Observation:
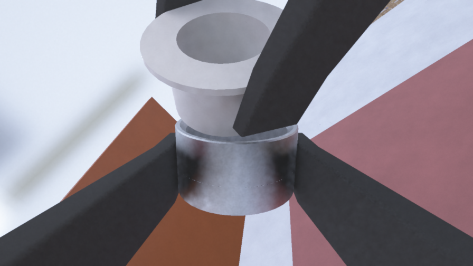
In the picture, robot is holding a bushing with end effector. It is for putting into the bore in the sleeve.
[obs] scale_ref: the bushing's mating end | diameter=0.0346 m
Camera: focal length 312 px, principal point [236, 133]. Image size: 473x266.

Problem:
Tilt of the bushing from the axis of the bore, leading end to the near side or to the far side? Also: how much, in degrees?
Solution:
far side, 31°
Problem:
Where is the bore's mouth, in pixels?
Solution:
[236, 122]
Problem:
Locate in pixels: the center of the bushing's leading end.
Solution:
[226, 98]
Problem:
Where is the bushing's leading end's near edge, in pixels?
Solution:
[226, 136]
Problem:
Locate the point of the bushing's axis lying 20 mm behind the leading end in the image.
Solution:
[224, 47]
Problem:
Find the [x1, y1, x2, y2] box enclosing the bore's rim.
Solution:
[185, 110, 287, 138]
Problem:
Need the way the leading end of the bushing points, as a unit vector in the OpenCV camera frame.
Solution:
[0.01, 0.66, 0.75]
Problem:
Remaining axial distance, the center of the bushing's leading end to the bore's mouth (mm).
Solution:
9.0 mm
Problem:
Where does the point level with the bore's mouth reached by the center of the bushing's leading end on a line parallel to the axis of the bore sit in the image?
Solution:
[226, 123]
